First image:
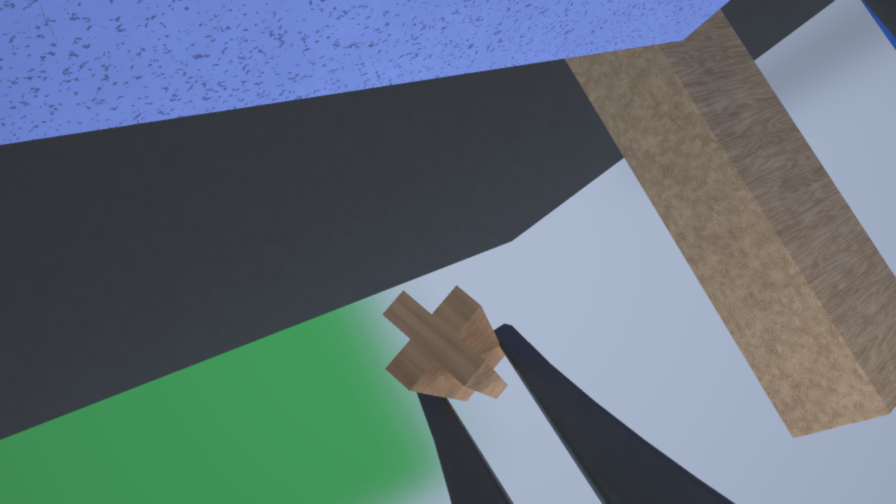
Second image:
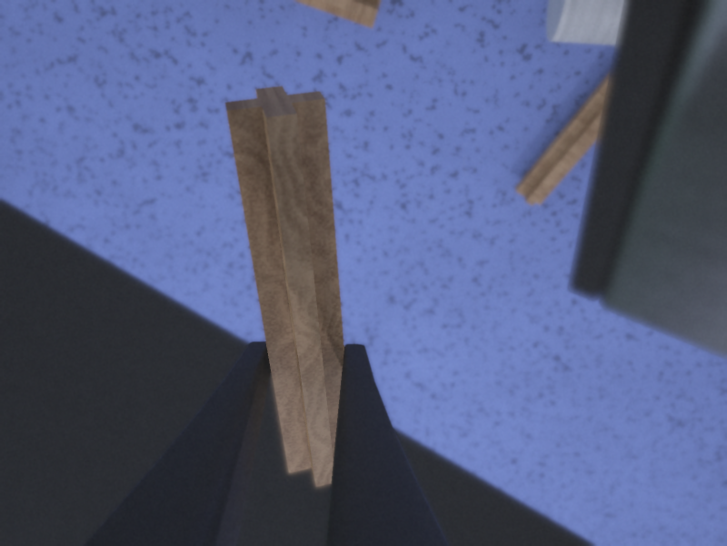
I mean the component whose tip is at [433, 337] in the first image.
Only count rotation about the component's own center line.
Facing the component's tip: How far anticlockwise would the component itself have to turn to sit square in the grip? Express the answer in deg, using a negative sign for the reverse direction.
-16

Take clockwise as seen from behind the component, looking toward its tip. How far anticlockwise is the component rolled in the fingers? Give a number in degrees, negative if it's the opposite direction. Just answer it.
-16
